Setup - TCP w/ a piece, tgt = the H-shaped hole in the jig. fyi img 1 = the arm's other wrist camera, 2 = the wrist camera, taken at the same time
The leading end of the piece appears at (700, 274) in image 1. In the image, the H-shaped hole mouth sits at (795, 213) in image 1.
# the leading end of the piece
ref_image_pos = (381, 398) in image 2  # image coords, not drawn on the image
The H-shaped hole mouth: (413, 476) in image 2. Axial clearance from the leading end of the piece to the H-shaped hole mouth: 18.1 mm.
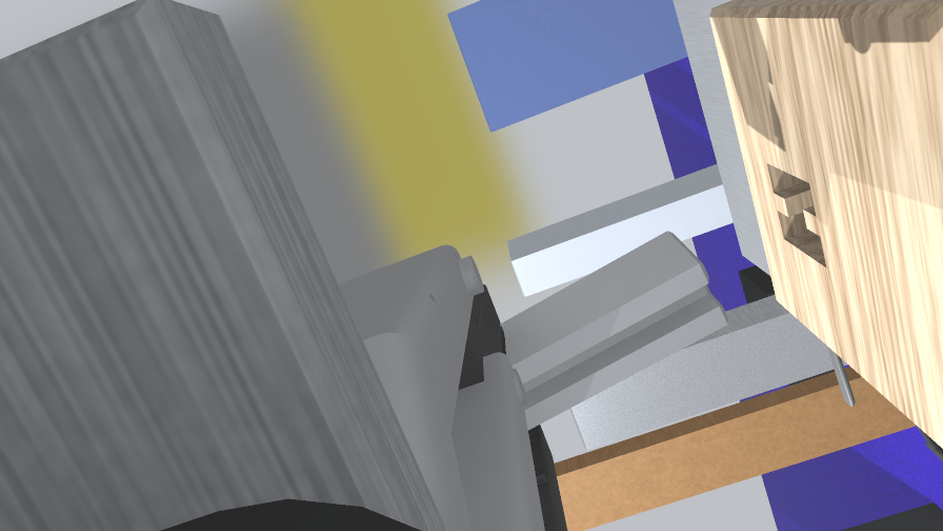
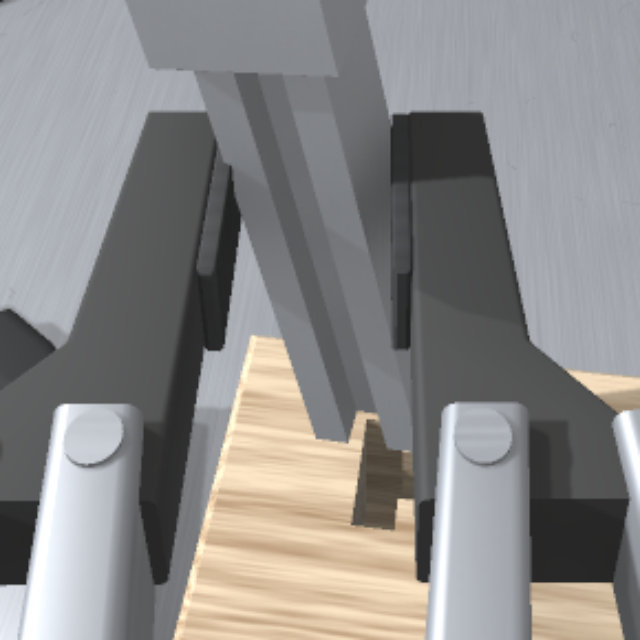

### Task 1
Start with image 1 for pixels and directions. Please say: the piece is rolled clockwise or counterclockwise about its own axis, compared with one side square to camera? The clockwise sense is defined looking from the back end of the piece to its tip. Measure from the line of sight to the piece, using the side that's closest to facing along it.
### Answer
Clockwise
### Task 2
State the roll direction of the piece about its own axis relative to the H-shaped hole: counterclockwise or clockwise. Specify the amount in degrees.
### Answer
Clockwise, 7°
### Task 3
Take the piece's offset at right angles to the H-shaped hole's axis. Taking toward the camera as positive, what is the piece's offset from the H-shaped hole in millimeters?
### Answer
-1.0 mm
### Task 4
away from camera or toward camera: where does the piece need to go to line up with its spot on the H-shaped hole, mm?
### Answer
toward camera, 1.0 mm
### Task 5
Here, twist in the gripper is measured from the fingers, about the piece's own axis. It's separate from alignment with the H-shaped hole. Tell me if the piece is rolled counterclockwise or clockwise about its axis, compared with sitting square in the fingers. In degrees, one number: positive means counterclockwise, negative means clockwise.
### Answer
-14
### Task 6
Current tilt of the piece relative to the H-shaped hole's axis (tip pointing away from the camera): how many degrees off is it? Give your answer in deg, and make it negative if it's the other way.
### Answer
-3
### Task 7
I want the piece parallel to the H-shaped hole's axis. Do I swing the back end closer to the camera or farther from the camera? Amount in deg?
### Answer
Closer, 3°
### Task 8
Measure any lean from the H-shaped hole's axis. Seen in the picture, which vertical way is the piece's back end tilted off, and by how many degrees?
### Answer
Down, 9°
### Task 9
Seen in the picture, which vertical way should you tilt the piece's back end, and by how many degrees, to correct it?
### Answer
Up, 9°
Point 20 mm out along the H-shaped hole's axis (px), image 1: (681, 254)
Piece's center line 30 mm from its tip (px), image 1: (547, 357)
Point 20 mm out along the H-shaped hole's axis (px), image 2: (416, 385)
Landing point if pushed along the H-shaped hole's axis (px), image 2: (380, 479)
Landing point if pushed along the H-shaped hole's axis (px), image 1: (803, 238)
